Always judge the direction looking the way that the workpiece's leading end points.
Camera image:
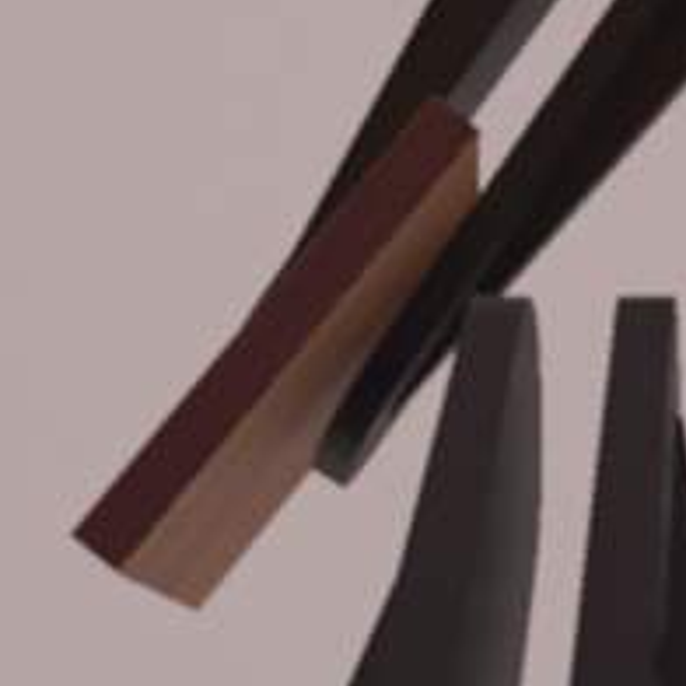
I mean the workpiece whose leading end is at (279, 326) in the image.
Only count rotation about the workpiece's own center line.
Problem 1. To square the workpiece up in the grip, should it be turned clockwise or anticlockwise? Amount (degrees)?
Clockwise, 6°
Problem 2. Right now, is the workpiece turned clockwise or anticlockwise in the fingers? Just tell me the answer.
Anticlockwise
